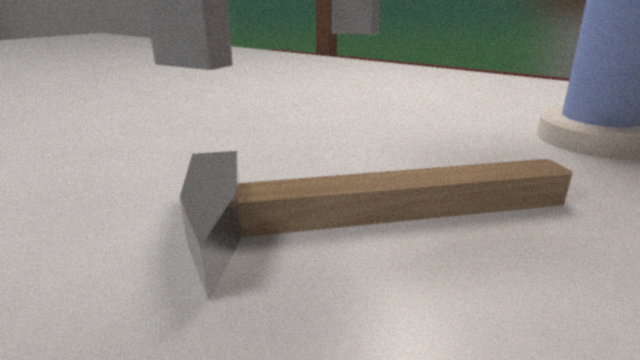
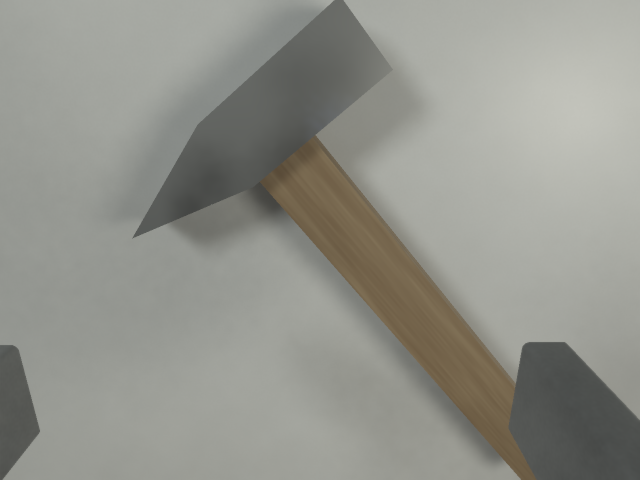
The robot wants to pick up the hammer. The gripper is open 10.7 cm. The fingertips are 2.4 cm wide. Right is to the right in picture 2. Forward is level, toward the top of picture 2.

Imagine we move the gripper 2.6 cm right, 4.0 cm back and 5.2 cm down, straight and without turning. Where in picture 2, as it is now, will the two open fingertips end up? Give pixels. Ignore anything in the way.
(213, 388) and (510, 386)

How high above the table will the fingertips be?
4.5 cm

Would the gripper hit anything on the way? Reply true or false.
false

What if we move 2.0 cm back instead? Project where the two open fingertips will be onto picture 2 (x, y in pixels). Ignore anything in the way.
(49, 463) and (501, 460)

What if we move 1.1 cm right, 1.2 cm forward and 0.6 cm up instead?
(53, 362) and (587, 359)

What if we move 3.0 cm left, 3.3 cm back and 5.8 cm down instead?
(63, 362) and (355, 361)
